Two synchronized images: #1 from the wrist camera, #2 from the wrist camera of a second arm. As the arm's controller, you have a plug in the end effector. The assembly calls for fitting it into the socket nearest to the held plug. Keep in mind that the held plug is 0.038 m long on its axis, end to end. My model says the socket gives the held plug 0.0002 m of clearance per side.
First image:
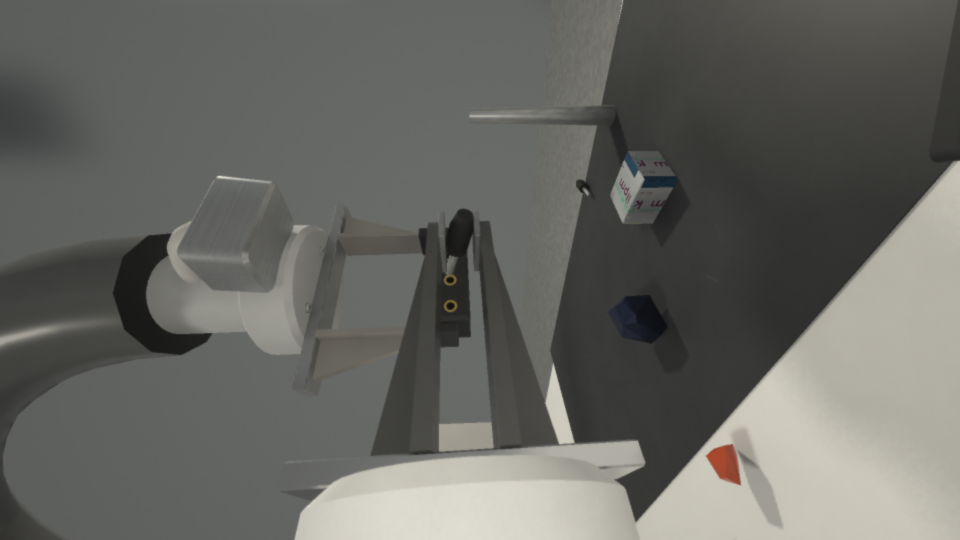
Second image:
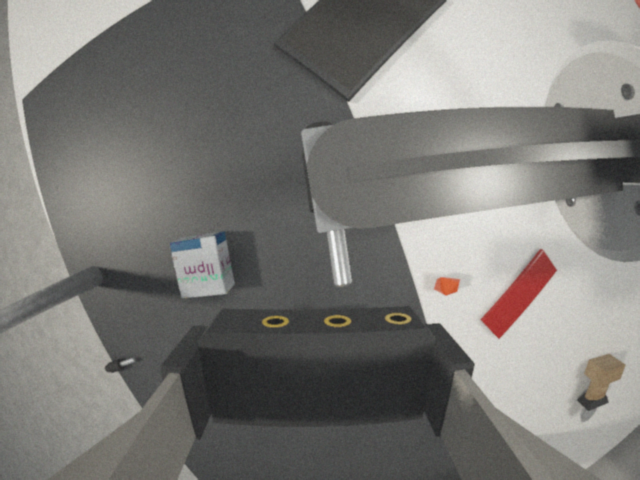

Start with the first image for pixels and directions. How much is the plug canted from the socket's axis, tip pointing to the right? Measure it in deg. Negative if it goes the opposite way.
-14
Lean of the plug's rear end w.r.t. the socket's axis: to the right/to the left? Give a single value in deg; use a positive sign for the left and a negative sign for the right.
-14
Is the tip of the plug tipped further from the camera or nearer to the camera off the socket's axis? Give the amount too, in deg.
7 deg nearer
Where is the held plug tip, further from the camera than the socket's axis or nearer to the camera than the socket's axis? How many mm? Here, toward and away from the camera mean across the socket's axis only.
1.2 mm nearer
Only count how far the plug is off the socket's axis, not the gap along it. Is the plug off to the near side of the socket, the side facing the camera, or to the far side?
near
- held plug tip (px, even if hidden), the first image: [449, 273]
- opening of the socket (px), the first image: [450, 279]
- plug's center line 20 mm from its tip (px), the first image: [456, 245]
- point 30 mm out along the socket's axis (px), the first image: [446, 245]
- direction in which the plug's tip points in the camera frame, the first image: [-0.24, 0.63, 0.74]
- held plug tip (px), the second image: [343, 285]
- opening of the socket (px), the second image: [337, 320]
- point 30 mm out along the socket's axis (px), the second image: [338, 192]
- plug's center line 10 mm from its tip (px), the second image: [337, 242]
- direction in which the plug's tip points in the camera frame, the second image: [0.14, 0.99, -0.06]
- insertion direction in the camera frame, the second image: [0.01, 0.99, 0.17]
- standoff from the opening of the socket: 8.9 mm
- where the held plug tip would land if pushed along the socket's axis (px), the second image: [342, 320]
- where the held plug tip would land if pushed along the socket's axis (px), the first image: [450, 282]
